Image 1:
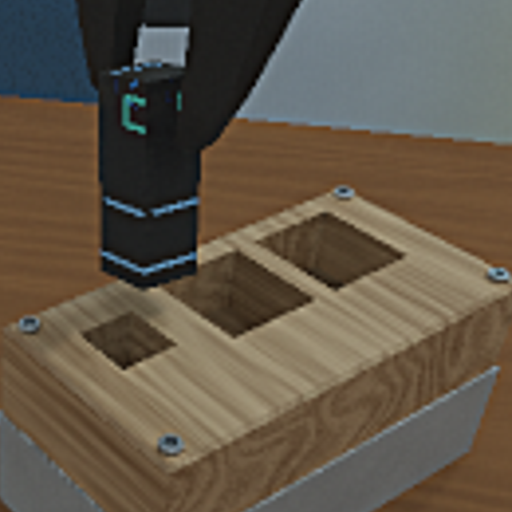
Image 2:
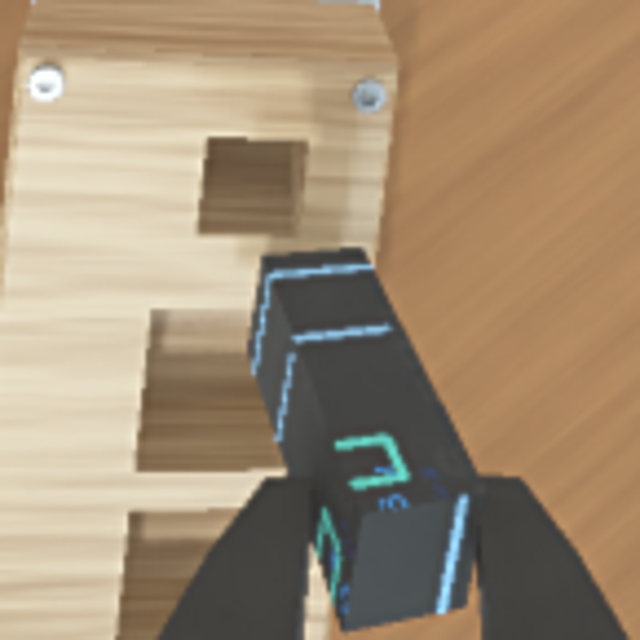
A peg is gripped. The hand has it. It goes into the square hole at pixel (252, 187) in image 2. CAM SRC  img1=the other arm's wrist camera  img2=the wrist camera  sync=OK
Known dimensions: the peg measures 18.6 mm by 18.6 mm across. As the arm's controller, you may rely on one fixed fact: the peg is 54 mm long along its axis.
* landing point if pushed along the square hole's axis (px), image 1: [144, 303]
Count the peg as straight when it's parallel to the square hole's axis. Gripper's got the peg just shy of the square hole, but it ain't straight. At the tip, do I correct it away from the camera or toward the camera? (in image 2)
Away
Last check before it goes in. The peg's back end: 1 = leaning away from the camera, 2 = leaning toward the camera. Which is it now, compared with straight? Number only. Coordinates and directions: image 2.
1
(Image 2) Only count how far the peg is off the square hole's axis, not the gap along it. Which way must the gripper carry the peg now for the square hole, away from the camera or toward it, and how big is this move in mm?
Toward the camera, 16.6 mm.
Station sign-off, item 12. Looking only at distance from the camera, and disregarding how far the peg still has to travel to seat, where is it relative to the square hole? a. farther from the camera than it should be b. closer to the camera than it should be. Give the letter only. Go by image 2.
a
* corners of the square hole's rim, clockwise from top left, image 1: [78, 334], [132, 310], [177, 344], [122, 370]
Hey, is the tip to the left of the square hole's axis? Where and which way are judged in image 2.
no
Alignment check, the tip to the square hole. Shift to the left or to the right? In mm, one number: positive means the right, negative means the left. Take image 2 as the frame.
-6.3
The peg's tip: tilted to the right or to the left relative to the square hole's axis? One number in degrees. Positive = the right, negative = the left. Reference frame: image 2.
-9.6
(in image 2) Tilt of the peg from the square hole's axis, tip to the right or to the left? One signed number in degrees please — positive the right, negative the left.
-9.6
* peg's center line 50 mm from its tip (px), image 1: [150, 87]
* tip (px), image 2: [304, 298]
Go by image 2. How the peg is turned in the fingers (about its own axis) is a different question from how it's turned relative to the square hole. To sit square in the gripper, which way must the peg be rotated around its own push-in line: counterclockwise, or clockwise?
It must be rotated counterclockwise, by 9.8 degrees.
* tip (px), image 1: [147, 272]
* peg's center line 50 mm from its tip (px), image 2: [405, 536]
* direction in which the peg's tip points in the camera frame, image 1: [0.05, 0.89, 0.44]
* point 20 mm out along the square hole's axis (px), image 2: [259, 248]
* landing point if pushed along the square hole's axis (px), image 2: [299, 264]
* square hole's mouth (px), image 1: [127, 339]
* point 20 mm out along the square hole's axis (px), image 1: [132, 277]
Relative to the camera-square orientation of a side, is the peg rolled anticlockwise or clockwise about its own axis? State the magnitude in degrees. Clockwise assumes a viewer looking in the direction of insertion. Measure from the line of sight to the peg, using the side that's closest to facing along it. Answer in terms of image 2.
clockwise, 28.0°
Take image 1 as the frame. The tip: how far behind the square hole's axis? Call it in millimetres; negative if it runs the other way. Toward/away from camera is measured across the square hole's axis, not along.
+17.4
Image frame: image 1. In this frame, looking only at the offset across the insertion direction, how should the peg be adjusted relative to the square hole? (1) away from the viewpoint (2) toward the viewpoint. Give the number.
2
